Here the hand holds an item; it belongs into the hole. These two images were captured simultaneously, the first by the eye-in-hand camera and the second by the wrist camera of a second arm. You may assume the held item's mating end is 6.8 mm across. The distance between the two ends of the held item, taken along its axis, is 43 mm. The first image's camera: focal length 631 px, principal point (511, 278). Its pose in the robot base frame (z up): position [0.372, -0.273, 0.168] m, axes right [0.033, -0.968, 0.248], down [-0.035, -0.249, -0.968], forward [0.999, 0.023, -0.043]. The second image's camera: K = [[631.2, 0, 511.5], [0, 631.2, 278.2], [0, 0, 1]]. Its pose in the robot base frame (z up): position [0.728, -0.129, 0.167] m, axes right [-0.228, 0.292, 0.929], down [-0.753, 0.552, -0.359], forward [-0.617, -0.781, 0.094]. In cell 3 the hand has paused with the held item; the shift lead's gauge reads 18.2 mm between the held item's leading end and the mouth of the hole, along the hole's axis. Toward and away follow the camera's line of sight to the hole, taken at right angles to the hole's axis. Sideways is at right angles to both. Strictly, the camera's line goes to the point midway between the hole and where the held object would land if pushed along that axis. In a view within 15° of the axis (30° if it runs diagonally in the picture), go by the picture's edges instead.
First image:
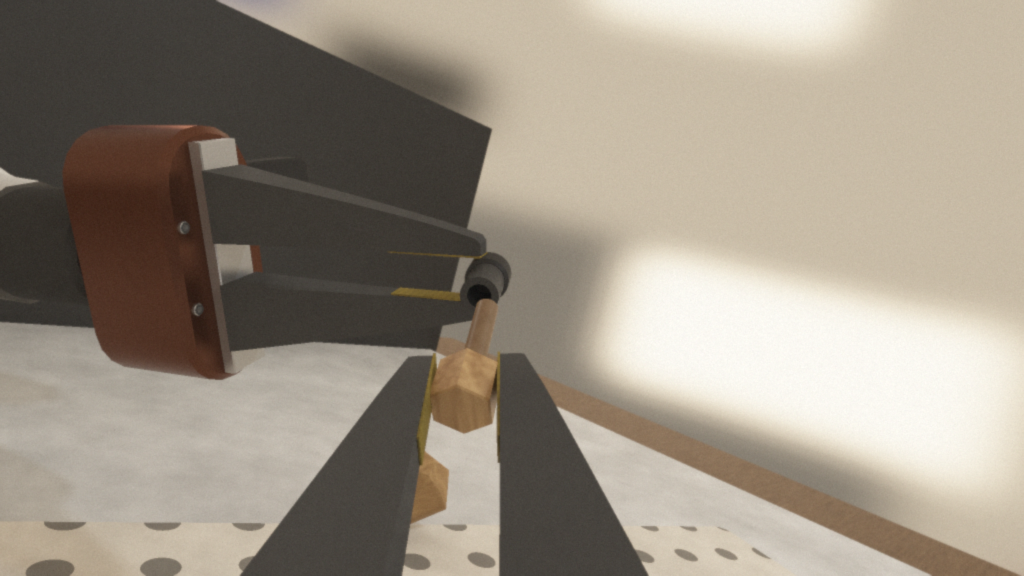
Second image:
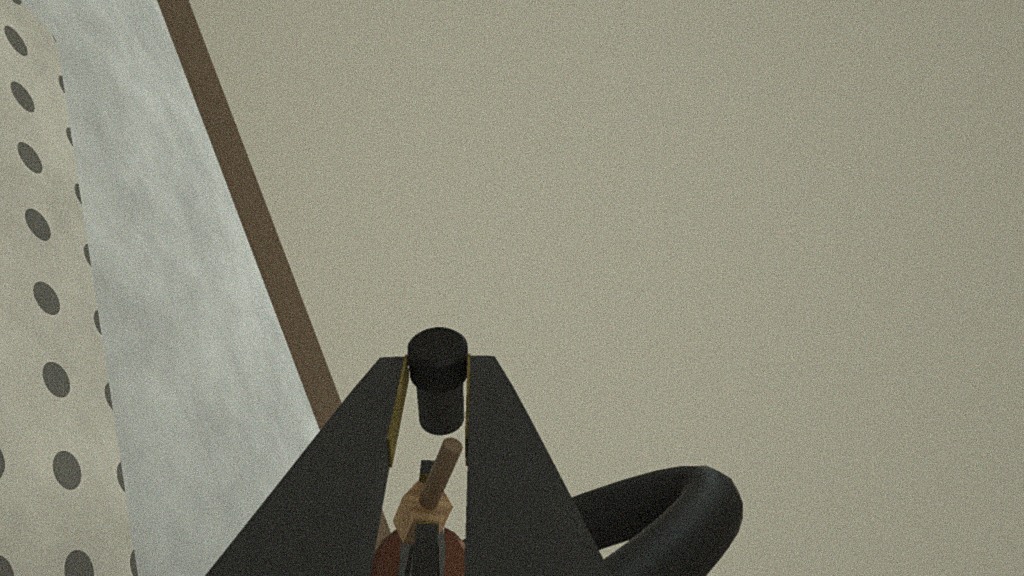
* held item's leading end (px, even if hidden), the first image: (487, 306)
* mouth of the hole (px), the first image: (479, 296)
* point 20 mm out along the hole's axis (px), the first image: (469, 316)
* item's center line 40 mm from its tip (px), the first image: (462, 401)
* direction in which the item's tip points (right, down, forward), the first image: [0.13, -0.58, 0.81]
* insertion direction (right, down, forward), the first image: [0.10, -0.29, 0.95]
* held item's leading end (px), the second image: (453, 444)
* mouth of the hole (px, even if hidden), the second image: (441, 418)
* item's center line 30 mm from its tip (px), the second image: (427, 503)
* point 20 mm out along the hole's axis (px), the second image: (444, 461)
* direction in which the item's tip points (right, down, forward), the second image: [0.34, -0.80, -0.49]
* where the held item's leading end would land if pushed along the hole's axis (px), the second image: (451, 404)
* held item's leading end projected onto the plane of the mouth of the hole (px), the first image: (494, 288)
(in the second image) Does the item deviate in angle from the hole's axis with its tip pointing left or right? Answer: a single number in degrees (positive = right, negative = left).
19
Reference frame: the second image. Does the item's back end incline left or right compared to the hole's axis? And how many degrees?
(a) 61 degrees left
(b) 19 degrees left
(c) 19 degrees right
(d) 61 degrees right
b
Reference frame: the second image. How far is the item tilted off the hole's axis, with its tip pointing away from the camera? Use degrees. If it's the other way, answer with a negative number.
1
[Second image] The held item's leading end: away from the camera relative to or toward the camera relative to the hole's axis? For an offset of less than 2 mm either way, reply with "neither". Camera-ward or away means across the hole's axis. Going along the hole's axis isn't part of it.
away
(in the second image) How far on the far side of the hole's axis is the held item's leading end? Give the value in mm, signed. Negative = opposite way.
5.2
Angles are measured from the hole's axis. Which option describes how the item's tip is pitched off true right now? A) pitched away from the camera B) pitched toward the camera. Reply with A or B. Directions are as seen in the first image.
B
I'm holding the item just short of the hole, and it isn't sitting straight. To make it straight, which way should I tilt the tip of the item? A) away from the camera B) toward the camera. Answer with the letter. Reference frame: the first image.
A
